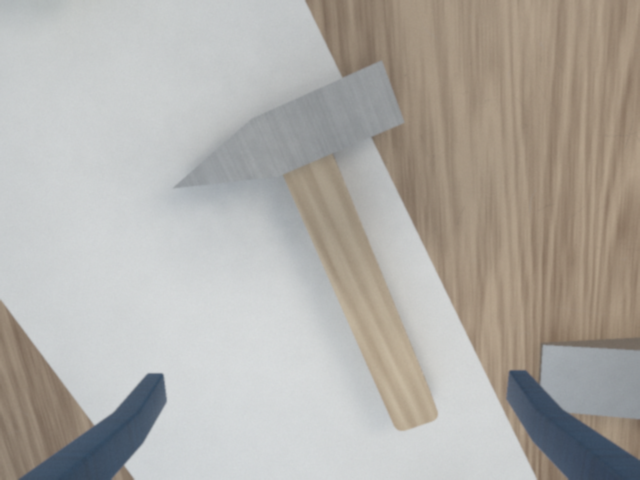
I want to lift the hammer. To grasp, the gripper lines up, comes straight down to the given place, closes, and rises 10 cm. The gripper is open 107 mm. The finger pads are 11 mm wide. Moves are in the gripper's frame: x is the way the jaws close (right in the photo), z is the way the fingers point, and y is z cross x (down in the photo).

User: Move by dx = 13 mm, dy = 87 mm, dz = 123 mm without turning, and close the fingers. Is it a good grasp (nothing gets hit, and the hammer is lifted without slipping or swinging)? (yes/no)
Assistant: no

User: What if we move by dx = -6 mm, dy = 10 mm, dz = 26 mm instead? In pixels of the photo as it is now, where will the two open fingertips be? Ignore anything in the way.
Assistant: [177, 370] and [463, 367]

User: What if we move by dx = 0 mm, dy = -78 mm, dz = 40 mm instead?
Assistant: [180, 129] and [483, 122]
